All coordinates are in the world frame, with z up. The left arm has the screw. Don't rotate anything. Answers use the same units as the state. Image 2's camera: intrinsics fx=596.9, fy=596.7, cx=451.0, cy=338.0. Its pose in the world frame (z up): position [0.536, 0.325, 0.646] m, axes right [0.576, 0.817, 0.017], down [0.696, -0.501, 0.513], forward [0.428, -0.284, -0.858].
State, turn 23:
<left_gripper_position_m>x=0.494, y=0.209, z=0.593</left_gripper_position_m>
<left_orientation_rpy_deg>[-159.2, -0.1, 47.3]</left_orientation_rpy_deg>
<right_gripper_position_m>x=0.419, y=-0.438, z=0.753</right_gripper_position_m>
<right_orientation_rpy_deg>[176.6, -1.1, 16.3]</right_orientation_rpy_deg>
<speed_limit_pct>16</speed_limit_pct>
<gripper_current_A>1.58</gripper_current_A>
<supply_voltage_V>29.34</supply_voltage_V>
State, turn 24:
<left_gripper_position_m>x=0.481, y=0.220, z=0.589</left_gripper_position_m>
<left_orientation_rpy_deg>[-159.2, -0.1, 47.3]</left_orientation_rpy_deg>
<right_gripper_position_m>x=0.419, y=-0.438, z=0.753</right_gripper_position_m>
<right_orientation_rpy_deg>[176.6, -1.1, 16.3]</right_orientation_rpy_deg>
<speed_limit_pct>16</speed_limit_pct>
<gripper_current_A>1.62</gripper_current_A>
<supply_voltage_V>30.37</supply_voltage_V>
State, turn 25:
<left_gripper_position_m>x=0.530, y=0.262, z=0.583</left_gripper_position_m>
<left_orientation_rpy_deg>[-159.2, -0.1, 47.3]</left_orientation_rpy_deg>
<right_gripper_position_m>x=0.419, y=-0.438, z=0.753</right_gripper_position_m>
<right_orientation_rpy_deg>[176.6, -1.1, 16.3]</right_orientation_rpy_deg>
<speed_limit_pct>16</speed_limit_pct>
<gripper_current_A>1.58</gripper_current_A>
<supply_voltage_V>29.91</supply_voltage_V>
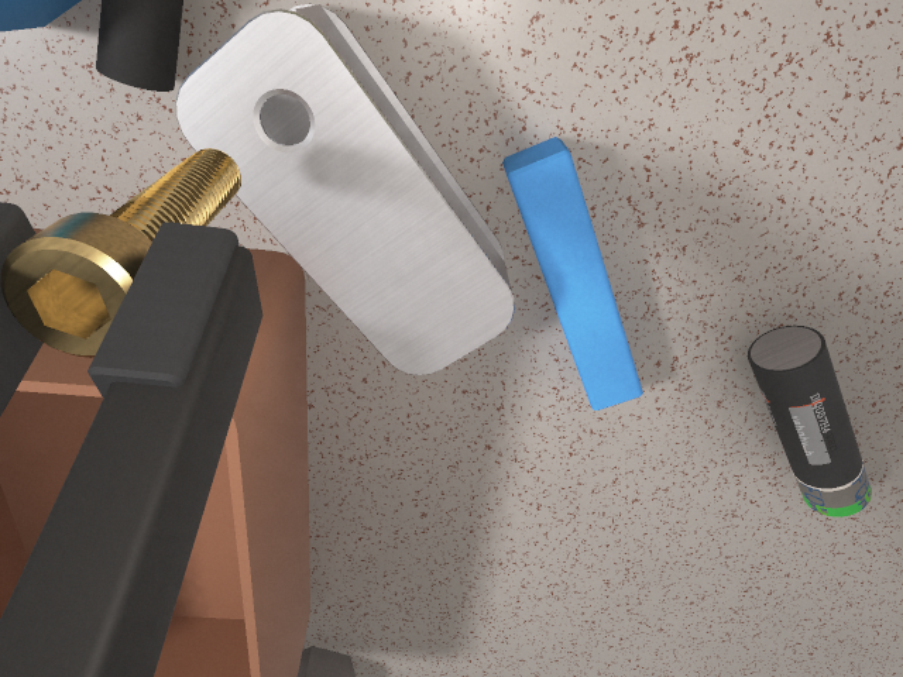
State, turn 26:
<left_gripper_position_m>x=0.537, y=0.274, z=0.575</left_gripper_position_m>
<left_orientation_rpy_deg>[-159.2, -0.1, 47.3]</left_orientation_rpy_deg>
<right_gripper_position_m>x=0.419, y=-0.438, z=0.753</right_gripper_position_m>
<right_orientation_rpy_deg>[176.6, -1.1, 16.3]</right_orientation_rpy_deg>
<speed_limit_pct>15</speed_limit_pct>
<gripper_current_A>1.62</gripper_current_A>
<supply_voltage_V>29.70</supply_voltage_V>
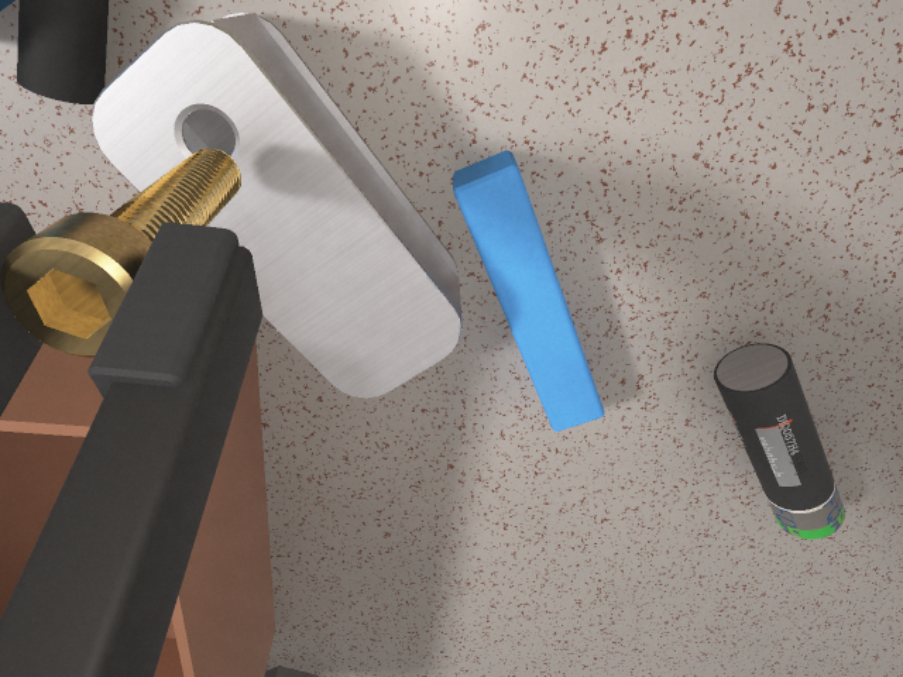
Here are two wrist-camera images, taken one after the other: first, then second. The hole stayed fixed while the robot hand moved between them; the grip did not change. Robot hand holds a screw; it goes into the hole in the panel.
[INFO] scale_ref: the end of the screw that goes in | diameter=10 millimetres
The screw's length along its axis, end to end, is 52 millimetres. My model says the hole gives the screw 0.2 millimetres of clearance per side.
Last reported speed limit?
15%
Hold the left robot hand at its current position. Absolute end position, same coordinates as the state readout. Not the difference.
x=0.537, y=0.274, z=0.575
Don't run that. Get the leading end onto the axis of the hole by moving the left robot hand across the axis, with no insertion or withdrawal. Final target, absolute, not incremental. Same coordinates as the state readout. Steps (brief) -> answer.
Now at x=0.537, y=0.274, z=0.575
Move by x=-0.006, y=0.000, z=0.000
x: 0.537 - 0.006 = 0.531
y: 0.274 + 0.000 = 0.274
z: 0.575 + 0.000 = 0.575
=> x=0.531, y=0.274, z=0.575
